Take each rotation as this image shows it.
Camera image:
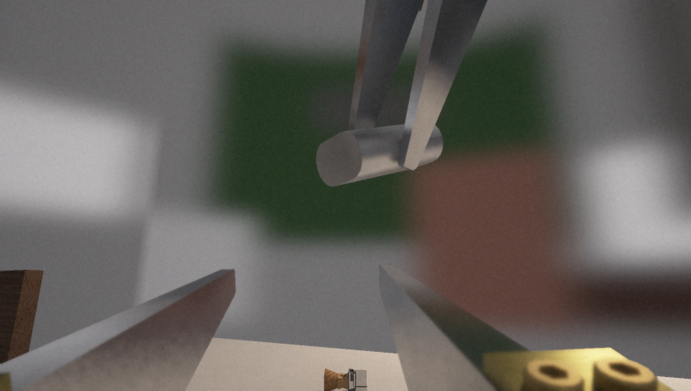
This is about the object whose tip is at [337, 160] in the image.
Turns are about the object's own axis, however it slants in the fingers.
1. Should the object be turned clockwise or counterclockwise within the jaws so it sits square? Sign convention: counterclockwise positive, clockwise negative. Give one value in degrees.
-23
